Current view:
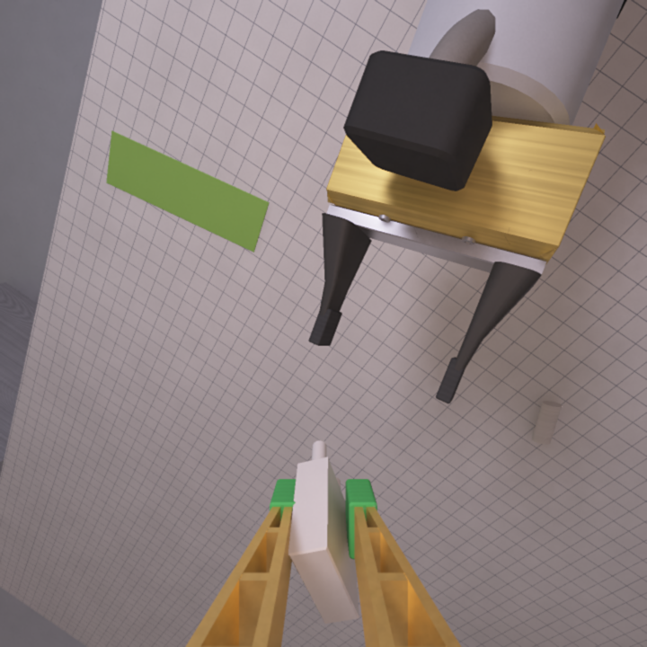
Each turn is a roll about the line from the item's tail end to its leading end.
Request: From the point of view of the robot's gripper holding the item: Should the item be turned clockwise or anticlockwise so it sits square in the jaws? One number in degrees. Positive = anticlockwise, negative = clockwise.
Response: -17

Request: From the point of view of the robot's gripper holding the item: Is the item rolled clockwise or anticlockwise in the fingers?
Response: Anticlockwise
